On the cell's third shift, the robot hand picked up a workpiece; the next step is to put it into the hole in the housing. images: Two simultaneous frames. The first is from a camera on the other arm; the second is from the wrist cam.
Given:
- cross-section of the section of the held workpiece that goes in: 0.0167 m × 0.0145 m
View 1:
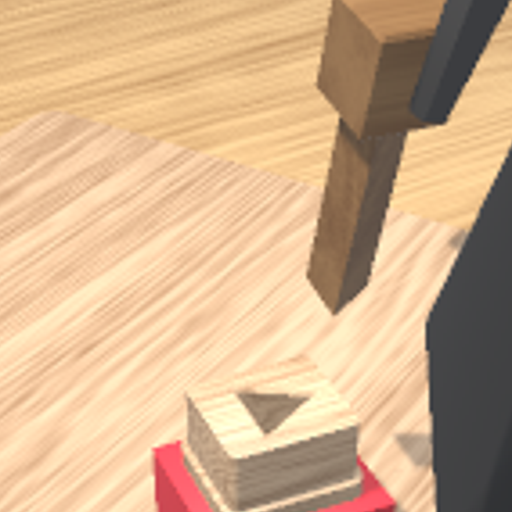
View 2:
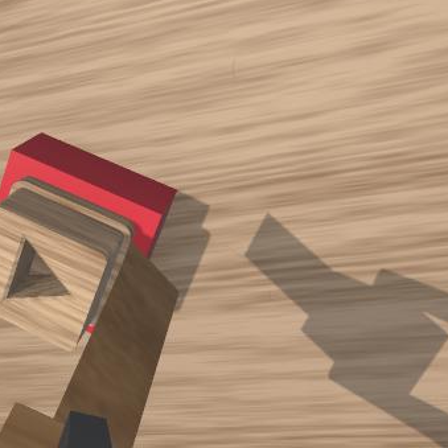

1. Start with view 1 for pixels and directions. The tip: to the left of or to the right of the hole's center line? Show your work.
Tip at (335, 295), hole at (271, 404)
Gap along the axis ≈ 12.3 mm
Pushed straight in, it lands at (333, 333)
Its miss has a component of 59.4 px to the right
Scale that way ≈ 3.81 px/mm
Offset = 59.4 / 3.81 = 15.6 mm
So: right
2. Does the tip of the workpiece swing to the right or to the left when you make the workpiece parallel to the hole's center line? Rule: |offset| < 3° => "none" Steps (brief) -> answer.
Tip at (335, 295)
50 mm back along its center line: (372, 138)
If it were straight, that would be at (344, 122)
The difference has a component of 28.2 px to the right
At about 4.25 px/mm, that's 28.2 / 4.25 = 6.6 mm
Its back end leans asin(6.6 / 50) = 8° that way, so its tip points to the left
So: right
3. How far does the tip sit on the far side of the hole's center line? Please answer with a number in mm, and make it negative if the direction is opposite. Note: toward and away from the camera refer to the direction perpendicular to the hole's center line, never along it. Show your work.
View 1: tip at (335, 295), hole at (271, 404)
View 2: tip at (142, 274), hole at (32, 279)
Let g be the gap along the axis, d the offset away from view 1's camera, and s the offset to the right in view 1
s ≈ 15.6 mm
In view 1 it looks 29.4 mm out along the axis: 0.78 g + 0.62 d - 0.02 s = 29.4
In view 2 it looks -18.9 mm out along the axis: 0.54 g - 0.84 d + 0.09 s = -18.9
Solving: g = 12.5 mm, d = 32.2 mm
So: 32.2
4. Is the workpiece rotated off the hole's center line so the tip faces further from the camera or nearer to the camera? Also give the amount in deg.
further, 7°
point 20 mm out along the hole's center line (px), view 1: (272, 341)
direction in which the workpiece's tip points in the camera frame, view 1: [-0.05, 0.65, 0.76]
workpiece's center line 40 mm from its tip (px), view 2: (96, 392)
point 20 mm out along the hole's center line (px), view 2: (3, 311)
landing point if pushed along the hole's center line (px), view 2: (153, 255)
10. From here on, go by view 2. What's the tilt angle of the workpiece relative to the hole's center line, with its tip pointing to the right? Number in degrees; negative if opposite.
0
